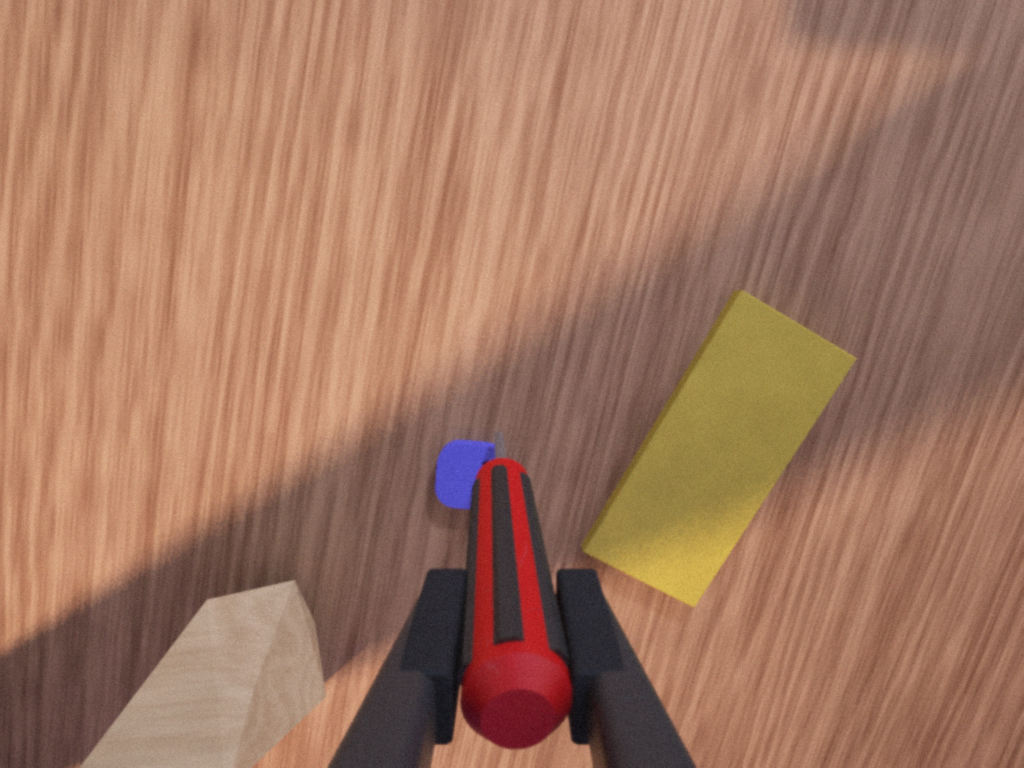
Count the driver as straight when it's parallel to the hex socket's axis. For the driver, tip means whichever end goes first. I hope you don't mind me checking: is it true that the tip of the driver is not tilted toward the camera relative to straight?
No
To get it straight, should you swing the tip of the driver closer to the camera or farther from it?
farther
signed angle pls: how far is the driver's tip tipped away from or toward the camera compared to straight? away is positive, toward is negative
-4°
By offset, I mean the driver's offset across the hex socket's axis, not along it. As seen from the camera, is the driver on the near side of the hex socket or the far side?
near
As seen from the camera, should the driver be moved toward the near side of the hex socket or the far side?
far
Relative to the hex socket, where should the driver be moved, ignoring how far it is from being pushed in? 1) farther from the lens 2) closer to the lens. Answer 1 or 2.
1
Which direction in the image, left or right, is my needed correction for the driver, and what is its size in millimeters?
Left, 4.4 mm
